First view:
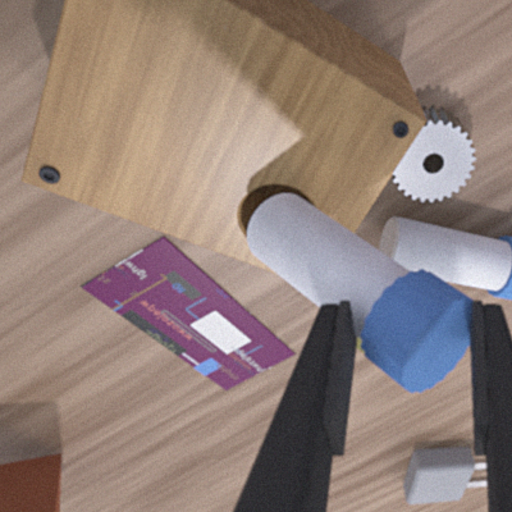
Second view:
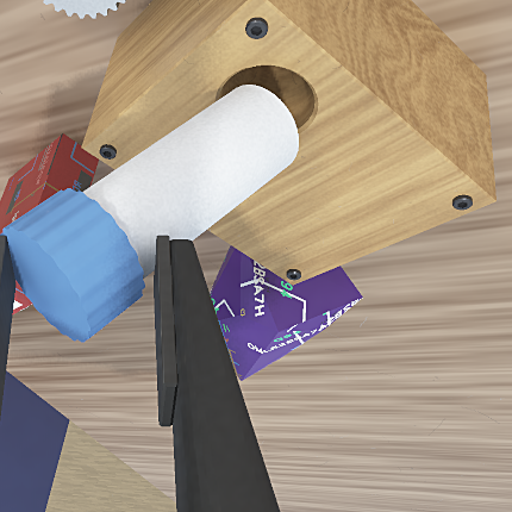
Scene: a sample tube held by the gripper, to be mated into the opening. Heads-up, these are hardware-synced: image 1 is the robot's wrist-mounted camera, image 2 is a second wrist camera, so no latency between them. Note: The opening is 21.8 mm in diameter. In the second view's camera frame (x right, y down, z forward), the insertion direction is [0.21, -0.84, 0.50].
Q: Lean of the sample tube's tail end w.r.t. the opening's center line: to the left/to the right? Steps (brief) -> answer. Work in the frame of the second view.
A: Tip at (263,126)
50 mm back along its center line: (101,243)
If it were straight, that would be at (235,314)
The difference has a component of 142.6 px to the left
At about 5.11 px/mm, that's 142.6 / 5.11 = 27.9 mm
Its tail end leans asin(27.9 / 50) = 34° that way, so its tip points to the right
So: Left

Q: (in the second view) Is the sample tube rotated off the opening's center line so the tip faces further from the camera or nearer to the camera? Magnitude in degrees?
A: 6° further

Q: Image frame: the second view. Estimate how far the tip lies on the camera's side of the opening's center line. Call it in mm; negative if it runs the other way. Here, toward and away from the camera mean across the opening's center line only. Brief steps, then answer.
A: The second view: tip at (263,126), opening at (265,105)
The first view: tip at (277,226), opening at (279,219)
Let g be the gap along the axis, d the offset away from the second view's camera, and s the offset to the right in the second view
s ≈ 0.2 mm
In the second view it looks 4.5 mm out along the axis: 0.68 g + 0.73 d = 4.5
In the first view it looks 2.2 mm out along the axis: 0.54 g - 0.82 d + 0.21 s = 2.2
Solving: g = 5.5 mm, d = 1.0 mm
So: -1.0

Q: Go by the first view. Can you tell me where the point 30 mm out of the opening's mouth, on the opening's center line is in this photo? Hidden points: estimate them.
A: (280,282)

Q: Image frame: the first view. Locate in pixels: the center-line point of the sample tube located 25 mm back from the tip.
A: (333,267)

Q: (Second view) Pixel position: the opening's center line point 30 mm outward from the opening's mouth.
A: (250,206)

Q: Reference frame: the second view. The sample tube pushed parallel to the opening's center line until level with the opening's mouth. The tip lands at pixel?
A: (265,109)

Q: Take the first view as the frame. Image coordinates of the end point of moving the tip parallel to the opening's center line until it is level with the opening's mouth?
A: (277,216)

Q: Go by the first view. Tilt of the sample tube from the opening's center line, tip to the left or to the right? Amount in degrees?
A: 34° left
